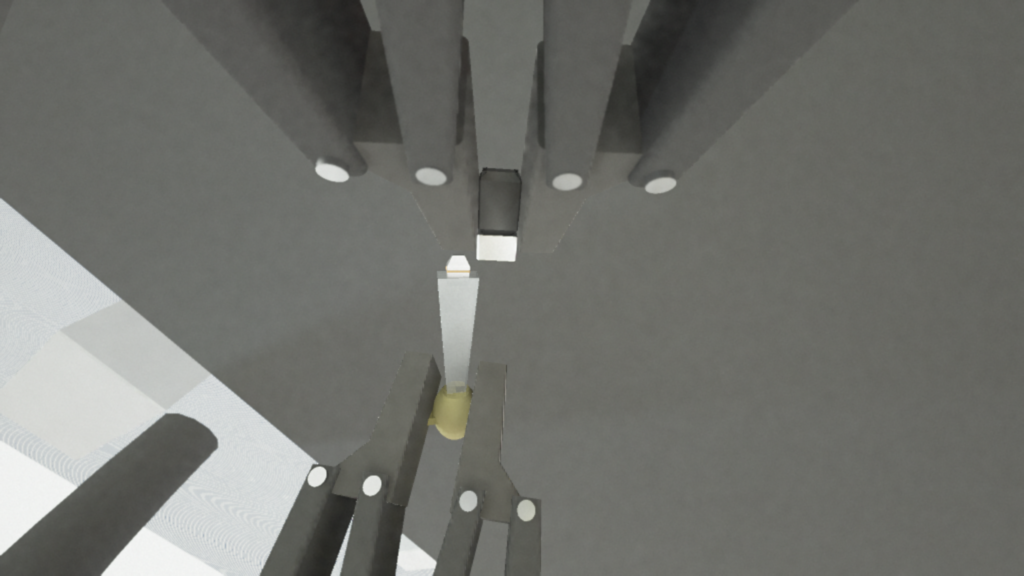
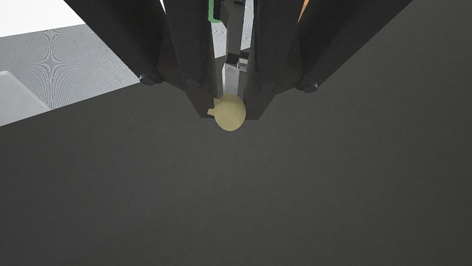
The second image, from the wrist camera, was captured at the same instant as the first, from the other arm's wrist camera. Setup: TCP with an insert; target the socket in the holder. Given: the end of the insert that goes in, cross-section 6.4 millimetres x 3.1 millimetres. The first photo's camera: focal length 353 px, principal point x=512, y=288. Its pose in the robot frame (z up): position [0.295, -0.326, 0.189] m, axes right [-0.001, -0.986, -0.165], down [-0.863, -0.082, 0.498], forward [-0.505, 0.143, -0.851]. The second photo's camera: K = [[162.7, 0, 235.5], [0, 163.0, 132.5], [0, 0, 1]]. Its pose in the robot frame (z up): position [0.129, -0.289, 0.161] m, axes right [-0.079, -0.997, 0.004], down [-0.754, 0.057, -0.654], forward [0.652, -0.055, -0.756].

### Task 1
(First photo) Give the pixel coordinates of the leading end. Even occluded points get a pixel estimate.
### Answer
x=458, y=255

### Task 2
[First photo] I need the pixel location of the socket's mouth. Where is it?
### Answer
x=496, y=254

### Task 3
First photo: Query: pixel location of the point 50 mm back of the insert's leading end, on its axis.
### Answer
x=456, y=388

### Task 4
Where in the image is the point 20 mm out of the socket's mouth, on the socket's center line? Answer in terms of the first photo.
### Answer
x=492, y=310

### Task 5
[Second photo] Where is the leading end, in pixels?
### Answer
x=230, y=66

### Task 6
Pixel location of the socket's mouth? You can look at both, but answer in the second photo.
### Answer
x=244, y=68

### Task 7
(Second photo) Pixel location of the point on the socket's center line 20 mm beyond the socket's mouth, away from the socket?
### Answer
x=245, y=82

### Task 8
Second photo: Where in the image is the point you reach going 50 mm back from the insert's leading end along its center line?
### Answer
x=230, y=101

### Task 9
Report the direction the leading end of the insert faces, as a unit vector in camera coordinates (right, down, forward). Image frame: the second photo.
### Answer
[-0.01, -0.68, 0.73]

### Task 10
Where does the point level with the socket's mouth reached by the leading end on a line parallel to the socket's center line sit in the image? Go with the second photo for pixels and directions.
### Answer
x=230, y=65

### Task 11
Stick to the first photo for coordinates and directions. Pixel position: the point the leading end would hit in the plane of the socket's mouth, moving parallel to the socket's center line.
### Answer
x=458, y=252

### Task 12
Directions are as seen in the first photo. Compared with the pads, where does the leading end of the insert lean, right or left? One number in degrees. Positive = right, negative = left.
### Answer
-0.4

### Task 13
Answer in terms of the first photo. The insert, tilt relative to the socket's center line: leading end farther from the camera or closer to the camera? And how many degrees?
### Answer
Farther, 5.7 deg

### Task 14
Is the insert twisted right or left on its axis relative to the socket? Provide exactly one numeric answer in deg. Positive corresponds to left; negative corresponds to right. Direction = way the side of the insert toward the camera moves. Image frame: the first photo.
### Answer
-9.3

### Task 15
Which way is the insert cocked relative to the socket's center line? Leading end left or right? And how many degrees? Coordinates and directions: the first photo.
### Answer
Right, 0.7 deg

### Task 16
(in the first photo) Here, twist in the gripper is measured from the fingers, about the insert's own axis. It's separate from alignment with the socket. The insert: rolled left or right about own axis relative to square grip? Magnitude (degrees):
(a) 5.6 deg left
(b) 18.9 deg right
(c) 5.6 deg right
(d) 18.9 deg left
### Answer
b

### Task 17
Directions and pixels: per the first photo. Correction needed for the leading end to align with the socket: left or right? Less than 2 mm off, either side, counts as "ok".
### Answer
Right

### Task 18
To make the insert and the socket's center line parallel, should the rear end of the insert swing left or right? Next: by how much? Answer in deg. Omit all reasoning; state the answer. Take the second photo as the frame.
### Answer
Left, 0.9 deg
